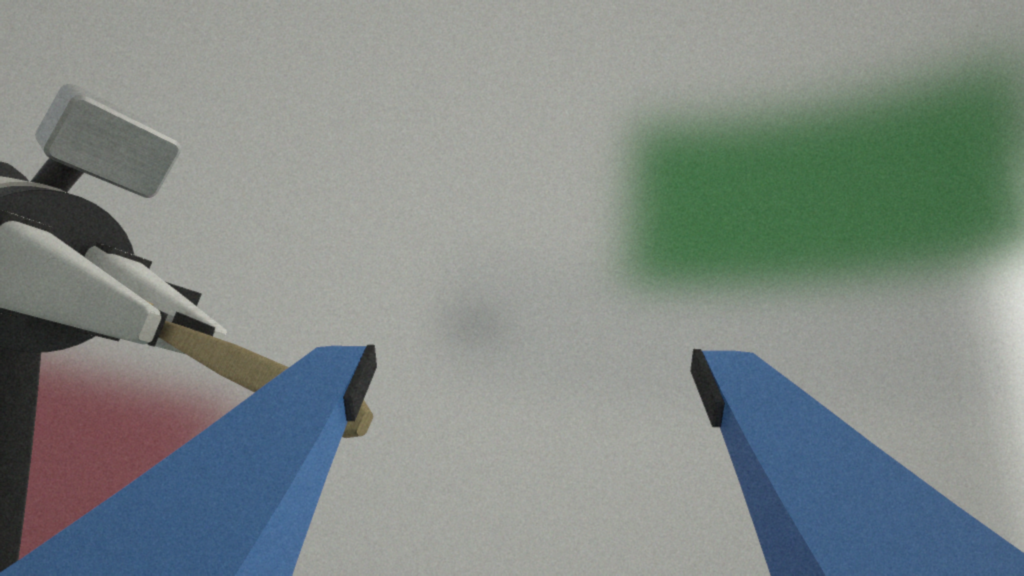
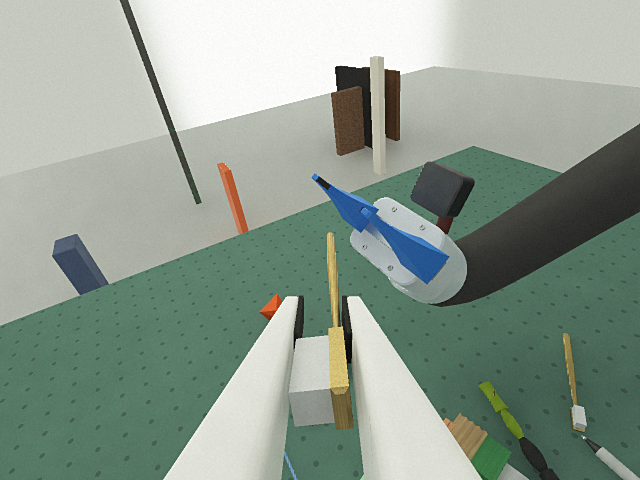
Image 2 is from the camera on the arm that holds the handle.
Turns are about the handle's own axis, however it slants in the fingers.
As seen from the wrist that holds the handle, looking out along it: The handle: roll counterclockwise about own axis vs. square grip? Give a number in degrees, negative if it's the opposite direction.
7

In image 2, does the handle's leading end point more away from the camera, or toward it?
Away
